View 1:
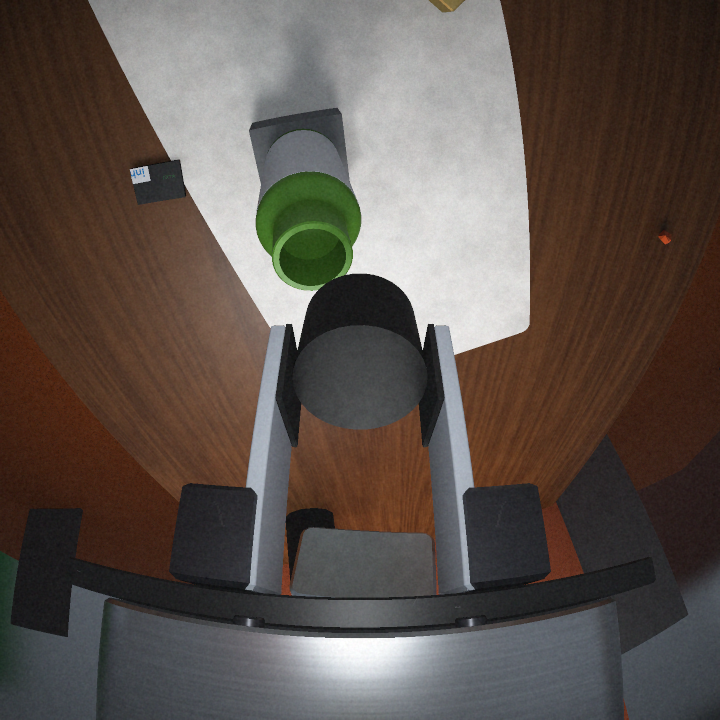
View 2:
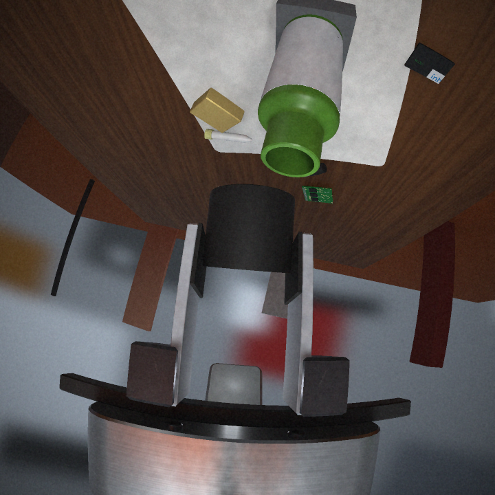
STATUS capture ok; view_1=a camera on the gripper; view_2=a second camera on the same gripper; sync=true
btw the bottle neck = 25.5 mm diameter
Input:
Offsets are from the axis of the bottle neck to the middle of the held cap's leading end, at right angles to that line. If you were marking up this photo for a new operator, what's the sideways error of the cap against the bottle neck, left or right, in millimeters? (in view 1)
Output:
Right, 10 mm

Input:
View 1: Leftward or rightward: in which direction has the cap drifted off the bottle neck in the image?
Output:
Rightward

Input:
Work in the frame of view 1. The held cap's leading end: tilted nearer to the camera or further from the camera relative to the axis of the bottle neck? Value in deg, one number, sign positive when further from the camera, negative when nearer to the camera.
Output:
+10

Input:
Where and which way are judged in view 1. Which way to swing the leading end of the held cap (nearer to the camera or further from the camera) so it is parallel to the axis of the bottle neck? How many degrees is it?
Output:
Nearer, 10°

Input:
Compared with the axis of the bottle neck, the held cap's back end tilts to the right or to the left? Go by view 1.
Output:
Left

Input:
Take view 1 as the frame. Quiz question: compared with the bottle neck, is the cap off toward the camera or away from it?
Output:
Away from it

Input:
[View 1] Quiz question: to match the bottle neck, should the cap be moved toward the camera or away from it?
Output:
Toward it
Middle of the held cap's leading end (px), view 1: (359, 322)
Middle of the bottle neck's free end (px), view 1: (312, 258)
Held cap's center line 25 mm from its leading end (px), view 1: (359, 380)
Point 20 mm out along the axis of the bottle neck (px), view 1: (317, 296)
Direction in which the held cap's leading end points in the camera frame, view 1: [0.00, -0.60, 0.80]
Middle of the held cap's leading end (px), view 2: (252, 197)
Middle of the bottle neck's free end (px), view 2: (289, 162)
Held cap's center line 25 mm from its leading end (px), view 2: (246, 266)
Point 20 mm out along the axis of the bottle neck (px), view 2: (281, 203)
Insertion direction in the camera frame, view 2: [0.23, -0.94, 0.24]
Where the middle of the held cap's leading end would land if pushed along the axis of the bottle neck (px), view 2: (265, 145)
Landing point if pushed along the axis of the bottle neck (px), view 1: (348, 276)

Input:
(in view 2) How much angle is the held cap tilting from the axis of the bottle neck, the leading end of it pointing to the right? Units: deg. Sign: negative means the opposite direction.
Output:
-9
